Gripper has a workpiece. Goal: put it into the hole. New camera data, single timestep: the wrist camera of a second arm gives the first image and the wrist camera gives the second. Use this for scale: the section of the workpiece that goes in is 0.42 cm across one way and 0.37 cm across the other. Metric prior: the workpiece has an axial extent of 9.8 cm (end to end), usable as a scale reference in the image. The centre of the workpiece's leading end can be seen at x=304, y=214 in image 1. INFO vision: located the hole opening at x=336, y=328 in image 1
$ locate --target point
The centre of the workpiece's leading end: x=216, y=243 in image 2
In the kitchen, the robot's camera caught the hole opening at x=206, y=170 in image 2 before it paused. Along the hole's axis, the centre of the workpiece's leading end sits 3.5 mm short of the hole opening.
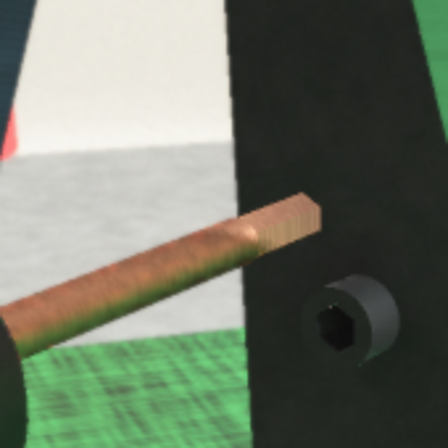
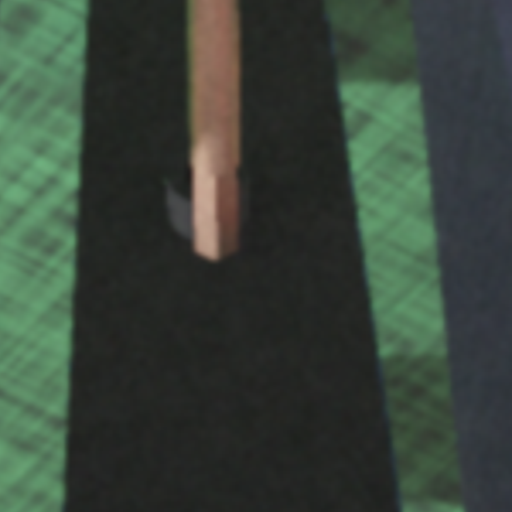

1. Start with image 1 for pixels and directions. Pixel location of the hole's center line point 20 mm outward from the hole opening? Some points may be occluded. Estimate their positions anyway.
x=212, y=387
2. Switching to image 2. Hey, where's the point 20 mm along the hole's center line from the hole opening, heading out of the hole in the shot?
x=197, y=9
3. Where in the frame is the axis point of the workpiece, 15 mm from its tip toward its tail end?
x=214, y=113
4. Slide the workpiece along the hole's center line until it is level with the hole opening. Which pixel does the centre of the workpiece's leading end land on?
x=218, y=270
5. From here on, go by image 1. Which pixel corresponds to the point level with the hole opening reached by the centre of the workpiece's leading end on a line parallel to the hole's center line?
x=325, y=206
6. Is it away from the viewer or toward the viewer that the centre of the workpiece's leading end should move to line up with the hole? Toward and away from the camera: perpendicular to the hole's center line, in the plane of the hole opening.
away
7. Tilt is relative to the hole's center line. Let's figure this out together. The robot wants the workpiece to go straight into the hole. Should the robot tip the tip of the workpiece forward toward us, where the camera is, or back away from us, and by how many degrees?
Back away from us, 2.5 degrees.
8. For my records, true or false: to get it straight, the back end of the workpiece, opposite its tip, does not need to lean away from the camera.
True
